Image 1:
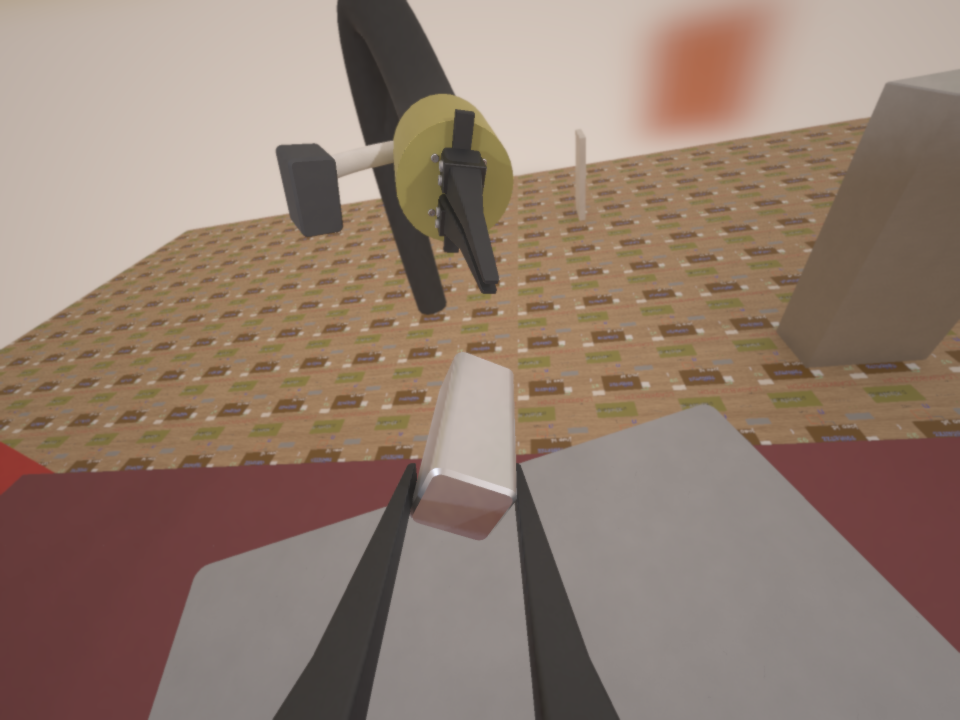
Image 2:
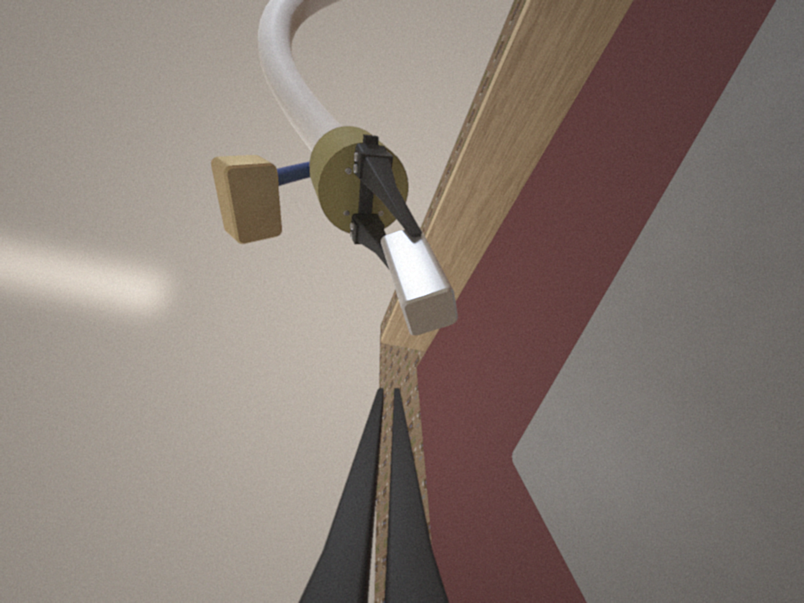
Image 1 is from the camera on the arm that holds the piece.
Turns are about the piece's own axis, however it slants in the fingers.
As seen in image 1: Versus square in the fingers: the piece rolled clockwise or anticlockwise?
Clockwise
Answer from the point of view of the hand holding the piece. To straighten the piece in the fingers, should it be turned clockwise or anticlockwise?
Anticlockwise
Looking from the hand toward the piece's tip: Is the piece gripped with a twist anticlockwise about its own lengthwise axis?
No
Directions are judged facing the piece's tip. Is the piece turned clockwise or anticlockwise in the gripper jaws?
Anticlockwise
